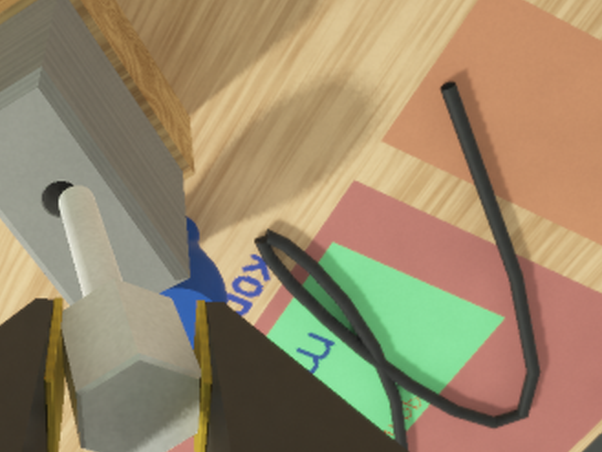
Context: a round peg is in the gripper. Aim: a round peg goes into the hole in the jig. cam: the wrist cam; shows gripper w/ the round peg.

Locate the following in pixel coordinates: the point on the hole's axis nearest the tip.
x=58, y=225
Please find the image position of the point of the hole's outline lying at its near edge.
x=64, y=181
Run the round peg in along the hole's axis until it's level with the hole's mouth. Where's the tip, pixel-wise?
x=79, y=177
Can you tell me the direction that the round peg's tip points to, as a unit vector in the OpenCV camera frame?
[-0.16, -0.55, 0.82]
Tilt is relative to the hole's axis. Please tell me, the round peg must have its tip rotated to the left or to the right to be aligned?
To the right.
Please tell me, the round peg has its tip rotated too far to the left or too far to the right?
Too far to the left.
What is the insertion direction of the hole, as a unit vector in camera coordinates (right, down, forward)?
[0.04, -0.58, 0.82]
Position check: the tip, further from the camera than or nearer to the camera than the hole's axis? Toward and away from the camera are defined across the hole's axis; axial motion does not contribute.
nearer
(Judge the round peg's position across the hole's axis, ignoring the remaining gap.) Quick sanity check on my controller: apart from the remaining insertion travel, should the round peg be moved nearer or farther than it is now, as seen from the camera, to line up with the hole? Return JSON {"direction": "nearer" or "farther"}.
{"direction": "farther"}
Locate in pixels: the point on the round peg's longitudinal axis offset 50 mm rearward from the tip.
x=137, y=401
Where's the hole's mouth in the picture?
x=61, y=199
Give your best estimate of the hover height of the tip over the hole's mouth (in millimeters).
8.3 mm
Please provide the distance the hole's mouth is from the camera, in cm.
16.6 cm
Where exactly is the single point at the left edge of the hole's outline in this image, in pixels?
x=42, y=196
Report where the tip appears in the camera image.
x=76, y=202
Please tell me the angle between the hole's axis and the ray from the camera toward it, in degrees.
29°
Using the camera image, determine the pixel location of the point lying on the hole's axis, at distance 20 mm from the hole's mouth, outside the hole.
x=52, y=264
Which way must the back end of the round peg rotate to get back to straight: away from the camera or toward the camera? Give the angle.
Away from the camera, 3°
